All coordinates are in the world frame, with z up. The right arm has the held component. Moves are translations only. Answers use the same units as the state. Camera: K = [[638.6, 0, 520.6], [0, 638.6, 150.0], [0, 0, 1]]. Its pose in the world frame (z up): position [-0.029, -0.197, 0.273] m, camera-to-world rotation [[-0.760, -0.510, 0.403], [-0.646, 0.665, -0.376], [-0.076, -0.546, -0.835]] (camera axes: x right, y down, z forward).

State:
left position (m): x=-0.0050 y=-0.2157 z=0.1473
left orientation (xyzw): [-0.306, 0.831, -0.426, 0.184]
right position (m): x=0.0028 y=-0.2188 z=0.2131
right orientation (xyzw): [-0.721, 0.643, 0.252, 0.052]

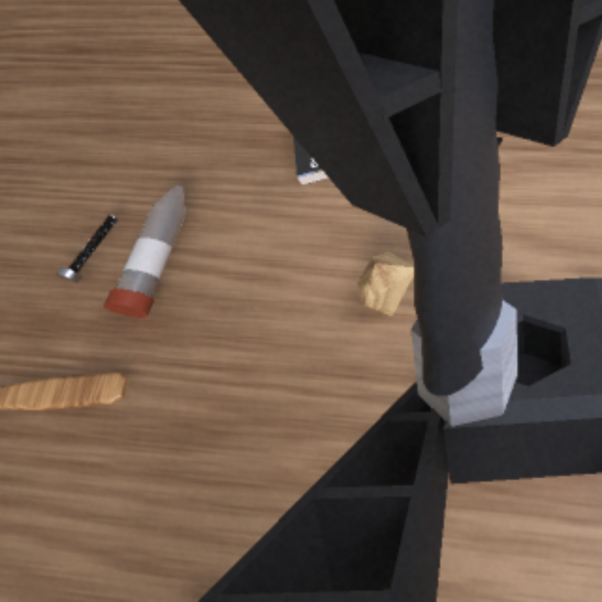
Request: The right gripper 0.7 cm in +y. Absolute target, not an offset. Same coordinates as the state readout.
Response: x=0.0028 y=-0.2118 z=0.2131
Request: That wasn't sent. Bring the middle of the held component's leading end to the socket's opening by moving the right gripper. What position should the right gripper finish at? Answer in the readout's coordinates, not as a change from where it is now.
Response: x=0.0059 y=-0.2319 z=0.1895
